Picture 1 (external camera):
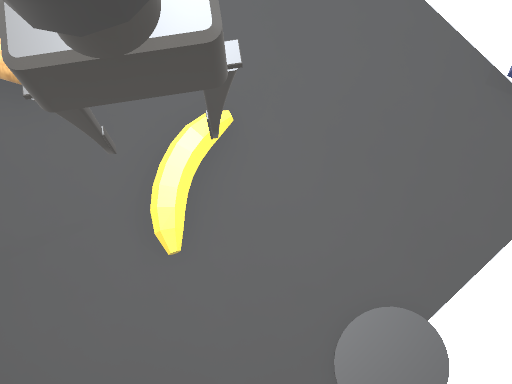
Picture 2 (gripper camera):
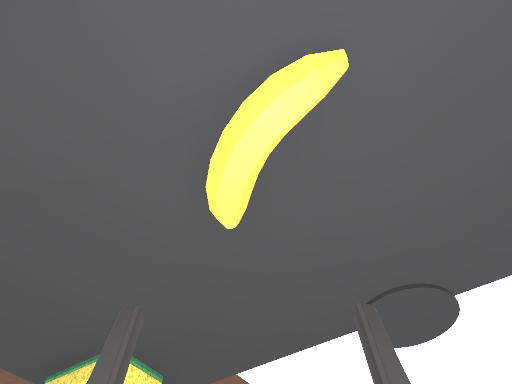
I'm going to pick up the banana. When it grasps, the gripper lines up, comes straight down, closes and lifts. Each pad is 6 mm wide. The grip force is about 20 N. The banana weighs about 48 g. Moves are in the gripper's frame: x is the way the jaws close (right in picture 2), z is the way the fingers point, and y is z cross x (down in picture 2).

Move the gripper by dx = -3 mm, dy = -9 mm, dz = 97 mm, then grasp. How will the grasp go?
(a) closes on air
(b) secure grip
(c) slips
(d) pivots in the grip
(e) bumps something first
c

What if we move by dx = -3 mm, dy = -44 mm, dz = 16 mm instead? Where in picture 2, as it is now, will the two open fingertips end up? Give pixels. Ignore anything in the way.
(115, 154) and (356, 154)

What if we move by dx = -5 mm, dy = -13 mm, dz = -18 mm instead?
(86, 346) and (366, 343)

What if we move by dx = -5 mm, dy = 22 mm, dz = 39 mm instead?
(164, 264) and (308, 263)

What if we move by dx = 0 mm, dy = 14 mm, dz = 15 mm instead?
(160, 299) and (336, 298)
